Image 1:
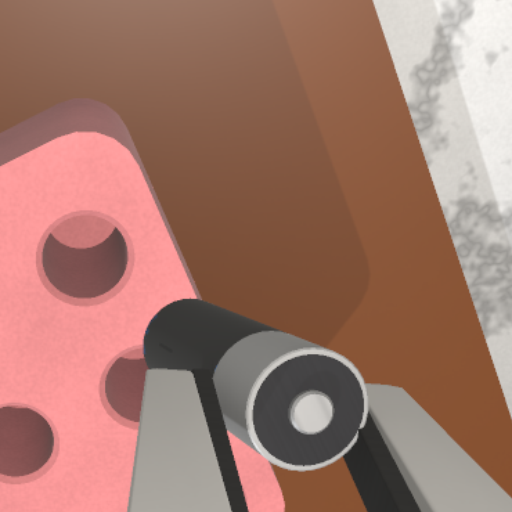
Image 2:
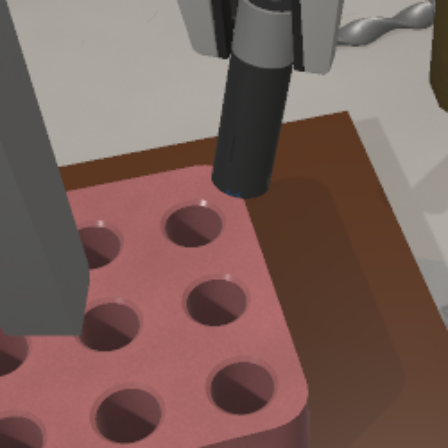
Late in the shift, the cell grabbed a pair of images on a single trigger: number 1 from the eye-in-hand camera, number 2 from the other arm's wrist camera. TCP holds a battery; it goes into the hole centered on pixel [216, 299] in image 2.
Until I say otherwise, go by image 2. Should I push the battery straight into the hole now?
Not yet. Swing the battery's rear end 12.2° left and 8.6° toward the camera, pivoting on its leading end. Move the battery 8.8 mm left and 16.0 mm toward the camera. Then push it straight in.
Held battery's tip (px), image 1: (186, 343)
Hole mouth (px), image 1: (146, 388)
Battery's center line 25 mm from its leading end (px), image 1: (237, 371)
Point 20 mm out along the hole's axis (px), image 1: (154, 434)
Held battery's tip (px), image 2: (240, 182)
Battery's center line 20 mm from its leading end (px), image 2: (252, 113)
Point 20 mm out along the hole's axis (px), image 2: (209, 246)
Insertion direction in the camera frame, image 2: [-0.02, 0.64, 0.77]
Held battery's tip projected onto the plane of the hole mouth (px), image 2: (245, 248)
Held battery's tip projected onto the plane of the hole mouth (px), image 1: (172, 295)
